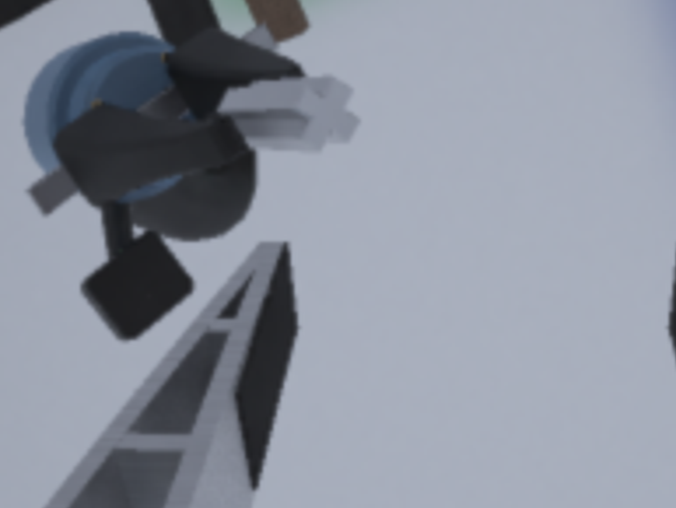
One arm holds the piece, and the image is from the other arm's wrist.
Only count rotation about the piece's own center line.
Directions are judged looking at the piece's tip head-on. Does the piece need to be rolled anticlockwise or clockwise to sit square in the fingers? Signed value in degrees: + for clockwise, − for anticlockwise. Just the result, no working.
27.7
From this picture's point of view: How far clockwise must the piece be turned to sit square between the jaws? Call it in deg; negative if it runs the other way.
27.7
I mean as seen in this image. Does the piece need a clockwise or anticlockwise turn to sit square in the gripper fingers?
clockwise
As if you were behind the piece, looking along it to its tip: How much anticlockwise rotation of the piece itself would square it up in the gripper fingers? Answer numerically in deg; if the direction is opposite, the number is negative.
27.7
